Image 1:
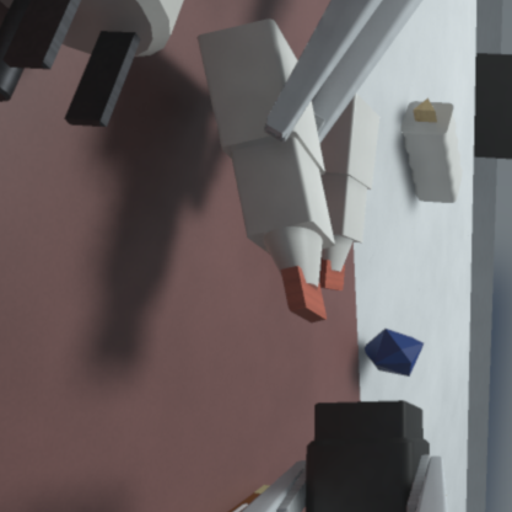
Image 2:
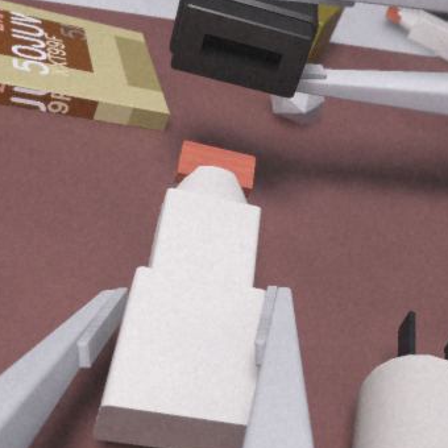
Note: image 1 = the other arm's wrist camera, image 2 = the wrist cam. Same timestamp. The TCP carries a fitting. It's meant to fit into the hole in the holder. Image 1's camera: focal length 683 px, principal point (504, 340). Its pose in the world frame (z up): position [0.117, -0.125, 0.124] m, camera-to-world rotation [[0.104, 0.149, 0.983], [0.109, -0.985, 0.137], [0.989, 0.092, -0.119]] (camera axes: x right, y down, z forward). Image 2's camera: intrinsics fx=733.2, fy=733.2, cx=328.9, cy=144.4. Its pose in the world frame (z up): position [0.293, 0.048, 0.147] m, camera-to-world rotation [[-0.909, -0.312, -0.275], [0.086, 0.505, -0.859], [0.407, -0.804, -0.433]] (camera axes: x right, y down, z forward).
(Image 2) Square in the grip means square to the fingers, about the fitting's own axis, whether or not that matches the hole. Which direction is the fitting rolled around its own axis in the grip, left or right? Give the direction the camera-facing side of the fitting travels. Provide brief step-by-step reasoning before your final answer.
Across its tip, its midline runs from (184, 145) to (251, 161)
Square in the fingers, that would run from (183, 153) to (252, 153)
So it's rolled about 20° right
Answer: Right
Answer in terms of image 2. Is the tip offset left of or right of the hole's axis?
Left
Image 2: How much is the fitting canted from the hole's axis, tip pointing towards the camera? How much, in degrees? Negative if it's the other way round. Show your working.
Tip at (218, 153)
50 mm back along its center line: (186, 352)
If it were straight, that would be at (193, 323)
The difference has a component of 34.6 px farther from the camera
At about 3.34 px/mm, that's 34.6 / 3.34 = 10.4 mm
Its tail end leans asin(10.4 / 50) = 12° that way, so its tip points closer to the camera
Answer: 12
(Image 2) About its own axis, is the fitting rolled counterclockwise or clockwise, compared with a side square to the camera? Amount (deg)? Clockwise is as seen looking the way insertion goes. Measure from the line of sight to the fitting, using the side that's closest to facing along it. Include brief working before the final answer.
Across its tip, its midline runs from (184, 145) to (251, 161)
Square to the camera, that would run from (183, 147) to (252, 158)
So it's rolled about 7° clockwise
Answer: Clockwise, 7°
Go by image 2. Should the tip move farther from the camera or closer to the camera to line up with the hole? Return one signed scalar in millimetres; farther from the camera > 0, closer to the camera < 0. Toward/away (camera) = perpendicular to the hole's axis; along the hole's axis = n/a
-15.0
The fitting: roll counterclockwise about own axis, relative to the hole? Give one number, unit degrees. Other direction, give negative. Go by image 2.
-1
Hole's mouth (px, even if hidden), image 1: (373, 406)
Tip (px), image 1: (309, 315)
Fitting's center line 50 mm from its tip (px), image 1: (268, 117)
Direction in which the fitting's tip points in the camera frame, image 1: [0.24, 0.96, -0.13]
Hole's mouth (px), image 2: (241, 54)
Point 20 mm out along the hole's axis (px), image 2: (235, 99)
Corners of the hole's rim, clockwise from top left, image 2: (204, 33), (282, 54), (275, 74), (199, 54)
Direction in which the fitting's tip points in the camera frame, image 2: [0.02, -0.76, 0.65]
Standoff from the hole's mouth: 21.4 mm
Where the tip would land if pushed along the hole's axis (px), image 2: (225, 102)
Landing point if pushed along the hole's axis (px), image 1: (307, 408)
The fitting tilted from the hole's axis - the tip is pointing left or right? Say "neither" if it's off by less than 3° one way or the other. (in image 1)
Right
